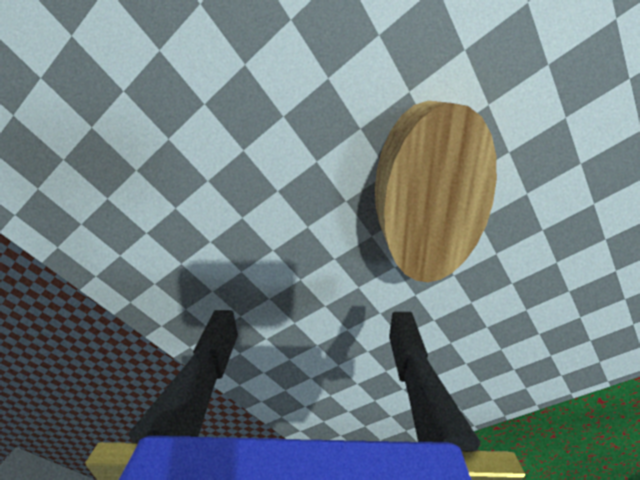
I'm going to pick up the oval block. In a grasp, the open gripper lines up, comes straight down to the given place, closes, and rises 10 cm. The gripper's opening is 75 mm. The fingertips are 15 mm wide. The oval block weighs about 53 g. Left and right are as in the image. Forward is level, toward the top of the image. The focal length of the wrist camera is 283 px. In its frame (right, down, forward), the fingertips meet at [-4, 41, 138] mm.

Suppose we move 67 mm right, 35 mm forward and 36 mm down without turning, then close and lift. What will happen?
It's held firmly, and lifts cleanly.
